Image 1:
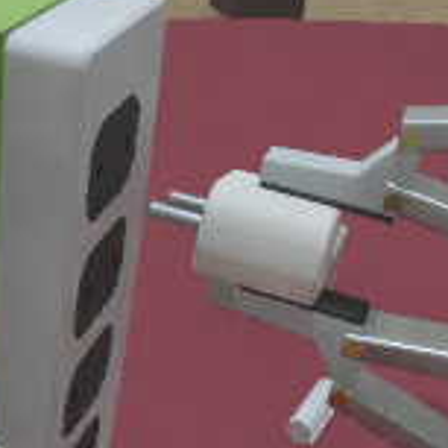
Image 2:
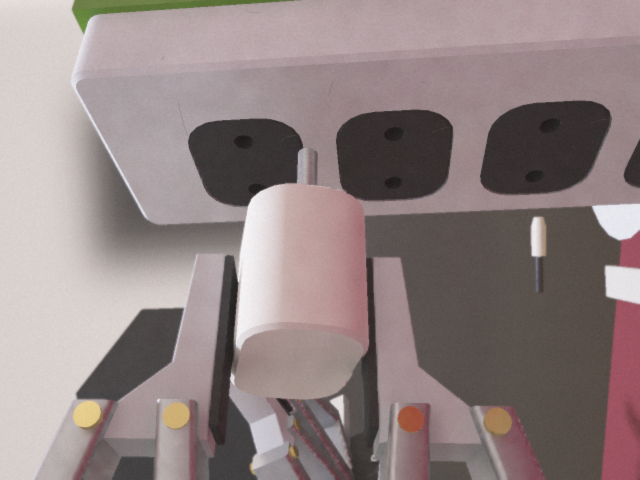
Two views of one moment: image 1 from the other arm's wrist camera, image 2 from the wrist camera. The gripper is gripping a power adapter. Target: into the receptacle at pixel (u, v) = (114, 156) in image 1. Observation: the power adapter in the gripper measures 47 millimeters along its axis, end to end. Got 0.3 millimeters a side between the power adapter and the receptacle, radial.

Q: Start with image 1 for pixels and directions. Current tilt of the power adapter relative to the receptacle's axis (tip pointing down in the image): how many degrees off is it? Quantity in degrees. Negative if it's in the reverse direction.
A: 0
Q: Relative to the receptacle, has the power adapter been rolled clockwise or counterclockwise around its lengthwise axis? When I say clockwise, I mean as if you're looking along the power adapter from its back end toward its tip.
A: Clockwise
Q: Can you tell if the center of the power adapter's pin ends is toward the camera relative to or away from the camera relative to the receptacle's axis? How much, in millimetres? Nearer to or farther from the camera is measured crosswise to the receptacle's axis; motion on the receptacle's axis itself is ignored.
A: Away, 14 mm
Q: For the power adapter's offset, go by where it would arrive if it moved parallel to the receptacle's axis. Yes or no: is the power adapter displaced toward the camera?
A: No
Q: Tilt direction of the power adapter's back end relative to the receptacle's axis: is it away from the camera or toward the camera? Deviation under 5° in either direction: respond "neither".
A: neither
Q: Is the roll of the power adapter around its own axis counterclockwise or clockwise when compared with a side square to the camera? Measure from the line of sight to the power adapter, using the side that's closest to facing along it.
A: Counterclockwise
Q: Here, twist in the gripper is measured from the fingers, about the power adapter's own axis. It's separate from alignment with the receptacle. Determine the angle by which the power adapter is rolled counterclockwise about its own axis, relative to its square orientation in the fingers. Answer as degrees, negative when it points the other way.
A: -9
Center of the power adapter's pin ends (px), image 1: (159, 202)
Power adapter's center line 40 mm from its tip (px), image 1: (306, 244)
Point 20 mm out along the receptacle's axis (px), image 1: (189, 176)
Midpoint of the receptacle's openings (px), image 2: (251, 166)
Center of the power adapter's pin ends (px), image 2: (301, 178)
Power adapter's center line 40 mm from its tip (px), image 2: (296, 337)
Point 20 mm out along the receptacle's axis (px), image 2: (245, 232)
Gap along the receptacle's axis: 11 mm
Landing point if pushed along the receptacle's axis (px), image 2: (302, 142)
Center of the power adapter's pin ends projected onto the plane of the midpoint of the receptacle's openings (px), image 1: (120, 192)
